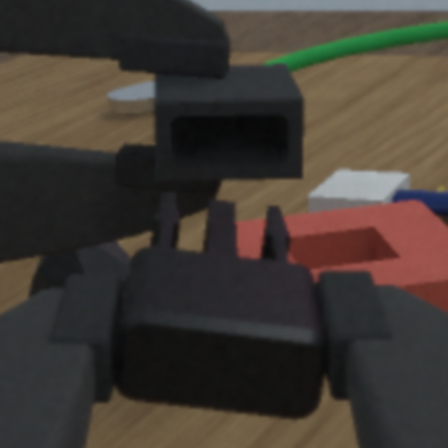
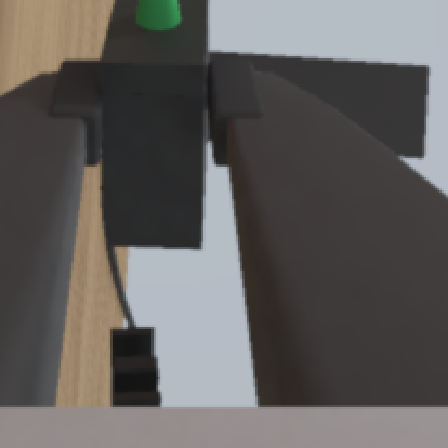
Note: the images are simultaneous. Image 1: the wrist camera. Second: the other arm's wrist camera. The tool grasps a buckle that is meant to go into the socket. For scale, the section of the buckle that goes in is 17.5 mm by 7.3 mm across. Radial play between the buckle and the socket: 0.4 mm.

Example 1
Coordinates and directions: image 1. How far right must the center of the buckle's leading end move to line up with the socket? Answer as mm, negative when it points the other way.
3.1
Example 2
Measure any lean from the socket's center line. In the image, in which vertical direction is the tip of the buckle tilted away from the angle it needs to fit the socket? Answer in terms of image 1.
Up
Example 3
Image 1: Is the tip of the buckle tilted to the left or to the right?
The tip is tilted to the right.
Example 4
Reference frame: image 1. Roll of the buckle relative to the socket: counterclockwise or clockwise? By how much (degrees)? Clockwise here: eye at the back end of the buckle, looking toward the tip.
Clockwise, 8 degrees
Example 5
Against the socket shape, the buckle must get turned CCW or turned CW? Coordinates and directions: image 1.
CCW
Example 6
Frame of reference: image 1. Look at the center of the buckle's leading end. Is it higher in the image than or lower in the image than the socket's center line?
Lower
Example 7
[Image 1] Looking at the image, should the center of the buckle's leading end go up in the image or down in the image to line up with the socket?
Up
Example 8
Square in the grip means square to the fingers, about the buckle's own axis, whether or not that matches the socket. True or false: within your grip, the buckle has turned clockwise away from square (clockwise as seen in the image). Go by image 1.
True
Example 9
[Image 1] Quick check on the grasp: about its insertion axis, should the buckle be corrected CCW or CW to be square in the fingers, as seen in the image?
CCW
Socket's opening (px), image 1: [229, 140]
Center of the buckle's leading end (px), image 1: [218, 224]
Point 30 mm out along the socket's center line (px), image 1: [241, 194]
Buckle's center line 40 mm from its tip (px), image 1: [220, 351]
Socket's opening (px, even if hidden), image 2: [160, 197]
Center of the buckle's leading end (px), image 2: [135, 362]
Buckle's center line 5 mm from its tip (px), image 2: [134, 386]
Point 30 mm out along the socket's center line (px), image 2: [161, 347]
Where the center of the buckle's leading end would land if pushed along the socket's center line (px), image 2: [130, 209]
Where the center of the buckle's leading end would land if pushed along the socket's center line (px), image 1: [209, 166]
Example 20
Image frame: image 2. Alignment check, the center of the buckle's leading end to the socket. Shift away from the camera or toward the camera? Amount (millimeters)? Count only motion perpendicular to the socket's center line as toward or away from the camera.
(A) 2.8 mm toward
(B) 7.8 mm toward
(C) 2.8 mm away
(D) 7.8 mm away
C
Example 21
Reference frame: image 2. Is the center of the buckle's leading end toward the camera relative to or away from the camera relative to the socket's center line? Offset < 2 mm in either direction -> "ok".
Toward
